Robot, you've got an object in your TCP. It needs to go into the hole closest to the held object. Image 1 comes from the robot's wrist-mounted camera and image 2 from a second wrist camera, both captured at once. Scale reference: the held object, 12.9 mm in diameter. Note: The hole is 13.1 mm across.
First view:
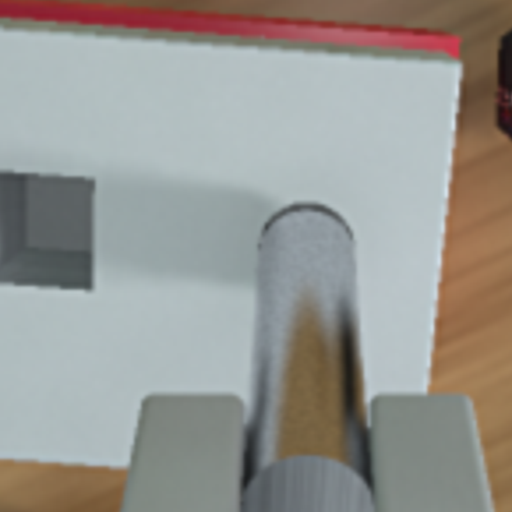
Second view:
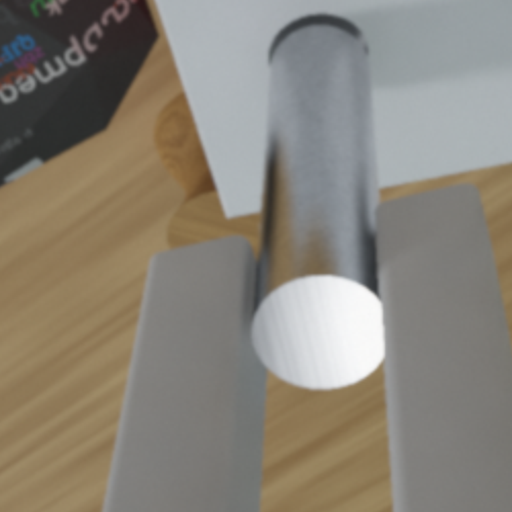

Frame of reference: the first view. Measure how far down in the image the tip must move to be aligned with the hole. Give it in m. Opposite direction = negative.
0.000
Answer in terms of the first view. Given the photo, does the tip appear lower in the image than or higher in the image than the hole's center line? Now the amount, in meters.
0.000 m
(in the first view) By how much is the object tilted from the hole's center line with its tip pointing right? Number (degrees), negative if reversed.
-2
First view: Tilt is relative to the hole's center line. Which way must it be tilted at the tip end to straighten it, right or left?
right
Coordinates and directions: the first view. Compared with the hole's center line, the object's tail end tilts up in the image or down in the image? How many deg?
Down, 14°
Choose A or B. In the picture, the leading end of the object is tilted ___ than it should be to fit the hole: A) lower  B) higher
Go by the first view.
B
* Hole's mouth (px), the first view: (306, 251)
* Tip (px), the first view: (306, 256)
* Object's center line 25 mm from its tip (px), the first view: (306, 347)
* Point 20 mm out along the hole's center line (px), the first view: (301, 282)
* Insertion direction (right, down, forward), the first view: [0.02, -0.35, 0.94]
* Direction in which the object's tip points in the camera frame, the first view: [-0.01, -0.57, 0.82]
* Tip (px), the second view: (320, 72)
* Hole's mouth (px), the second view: (318, 55)
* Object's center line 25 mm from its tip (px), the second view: (320, 166)
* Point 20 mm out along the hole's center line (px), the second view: (333, 157)
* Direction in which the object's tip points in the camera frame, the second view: [-0.01, -0.57, 0.82]
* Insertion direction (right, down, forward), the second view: [-0.10, -0.74, 0.67]
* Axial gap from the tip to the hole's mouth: 0.003 m
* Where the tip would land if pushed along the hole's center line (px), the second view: (317, 55)
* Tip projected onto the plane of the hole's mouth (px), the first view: (307, 251)
